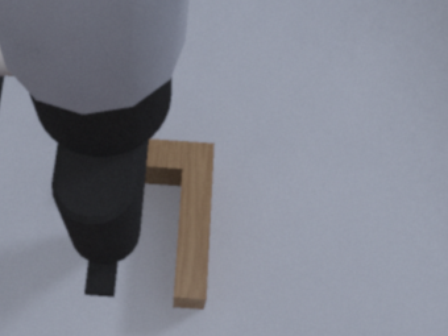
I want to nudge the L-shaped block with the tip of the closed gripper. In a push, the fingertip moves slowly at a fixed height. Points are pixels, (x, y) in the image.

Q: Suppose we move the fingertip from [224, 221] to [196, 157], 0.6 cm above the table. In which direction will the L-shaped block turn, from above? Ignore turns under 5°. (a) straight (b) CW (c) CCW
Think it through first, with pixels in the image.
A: In the image, it goes mostly up.
The center of mass is at [176, 202]. Projected to the push's height, it's at [175, 207].
The push's line passes right of the center of mass.
Pushing up, right of the center of mass, turns it counterclockwise.
Answer: c
